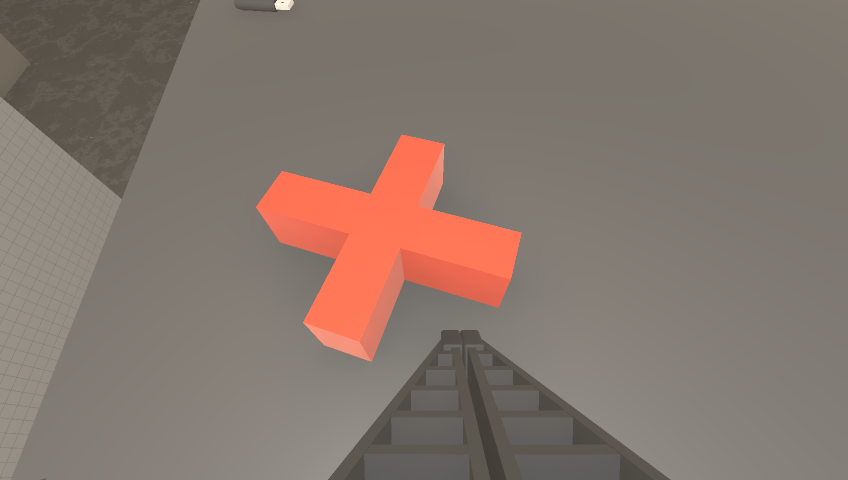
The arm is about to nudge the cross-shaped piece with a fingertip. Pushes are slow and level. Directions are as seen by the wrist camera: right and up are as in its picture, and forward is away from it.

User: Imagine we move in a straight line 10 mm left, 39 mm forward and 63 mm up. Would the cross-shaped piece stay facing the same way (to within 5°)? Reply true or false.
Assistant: false
